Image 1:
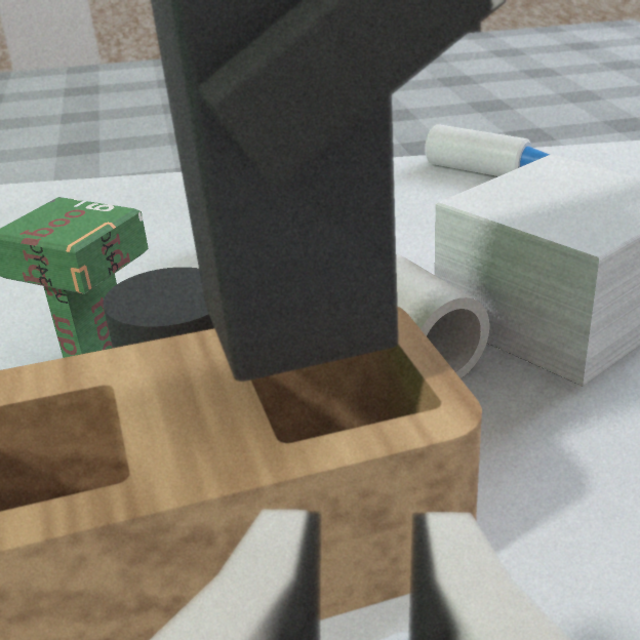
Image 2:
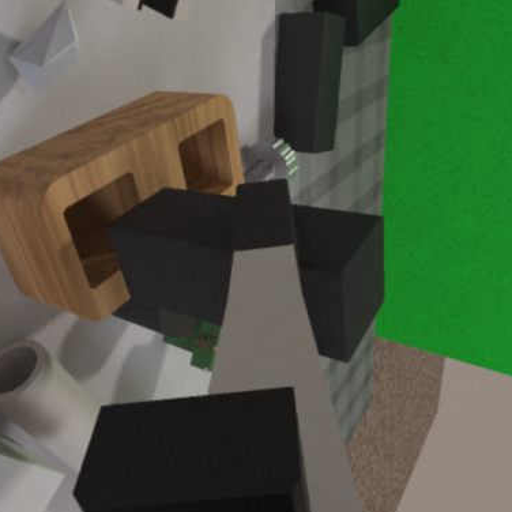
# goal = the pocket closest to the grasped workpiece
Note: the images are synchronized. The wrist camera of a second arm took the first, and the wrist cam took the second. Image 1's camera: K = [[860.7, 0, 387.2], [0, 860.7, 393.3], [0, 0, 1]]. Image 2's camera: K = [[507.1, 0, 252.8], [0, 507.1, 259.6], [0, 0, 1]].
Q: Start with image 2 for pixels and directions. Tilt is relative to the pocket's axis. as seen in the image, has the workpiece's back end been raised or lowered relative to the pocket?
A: it's been raised.

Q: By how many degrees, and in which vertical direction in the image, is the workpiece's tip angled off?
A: 2° down

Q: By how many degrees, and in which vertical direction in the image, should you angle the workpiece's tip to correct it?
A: 2° up

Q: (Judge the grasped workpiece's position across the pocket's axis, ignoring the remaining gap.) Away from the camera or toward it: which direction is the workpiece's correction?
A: Toward the camera.

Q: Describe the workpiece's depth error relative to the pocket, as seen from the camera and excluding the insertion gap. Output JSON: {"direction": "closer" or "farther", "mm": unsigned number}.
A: {"direction": "farther", "mm": 8}

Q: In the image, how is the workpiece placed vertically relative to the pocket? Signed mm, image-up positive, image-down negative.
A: -1 mm

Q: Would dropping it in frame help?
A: No
